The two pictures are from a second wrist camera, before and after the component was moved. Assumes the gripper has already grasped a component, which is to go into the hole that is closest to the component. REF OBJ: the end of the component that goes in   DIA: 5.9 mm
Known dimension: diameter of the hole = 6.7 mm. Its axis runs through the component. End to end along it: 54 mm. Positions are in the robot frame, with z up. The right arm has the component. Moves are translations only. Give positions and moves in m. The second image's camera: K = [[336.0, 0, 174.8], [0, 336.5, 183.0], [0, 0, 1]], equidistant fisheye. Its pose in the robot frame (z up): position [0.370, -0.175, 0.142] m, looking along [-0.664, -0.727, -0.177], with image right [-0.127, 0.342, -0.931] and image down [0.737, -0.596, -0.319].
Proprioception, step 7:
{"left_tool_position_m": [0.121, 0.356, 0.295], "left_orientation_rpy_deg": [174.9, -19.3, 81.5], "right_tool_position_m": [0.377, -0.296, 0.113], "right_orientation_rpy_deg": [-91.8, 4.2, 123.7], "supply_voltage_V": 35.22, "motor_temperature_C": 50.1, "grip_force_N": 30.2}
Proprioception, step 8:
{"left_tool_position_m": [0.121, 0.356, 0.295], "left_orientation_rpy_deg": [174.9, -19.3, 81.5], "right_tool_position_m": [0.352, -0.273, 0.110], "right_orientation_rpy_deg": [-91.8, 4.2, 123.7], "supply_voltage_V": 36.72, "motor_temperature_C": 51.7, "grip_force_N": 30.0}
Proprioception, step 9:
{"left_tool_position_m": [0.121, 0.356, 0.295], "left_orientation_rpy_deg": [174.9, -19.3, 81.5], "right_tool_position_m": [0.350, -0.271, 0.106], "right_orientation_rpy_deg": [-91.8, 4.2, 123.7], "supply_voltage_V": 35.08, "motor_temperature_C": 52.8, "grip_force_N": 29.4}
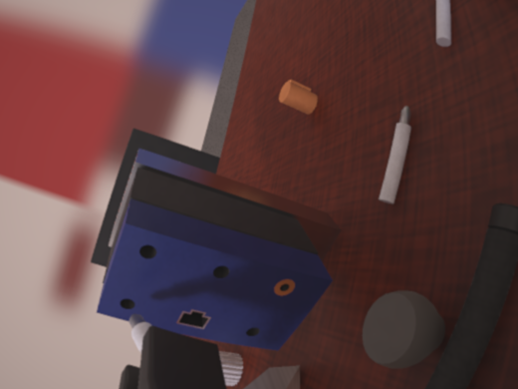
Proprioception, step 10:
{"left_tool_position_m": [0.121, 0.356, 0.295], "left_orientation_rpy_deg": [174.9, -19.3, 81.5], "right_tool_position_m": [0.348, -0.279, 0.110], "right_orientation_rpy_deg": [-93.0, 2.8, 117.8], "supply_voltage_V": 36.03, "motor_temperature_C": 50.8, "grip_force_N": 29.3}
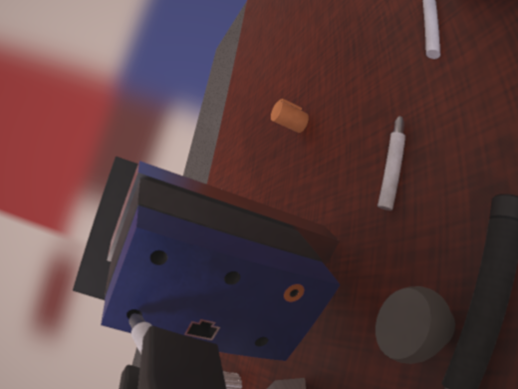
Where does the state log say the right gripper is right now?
[0.348, -0.279, 0.110]

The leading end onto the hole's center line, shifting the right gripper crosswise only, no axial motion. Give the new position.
[0.349, -0.281, 0.109]
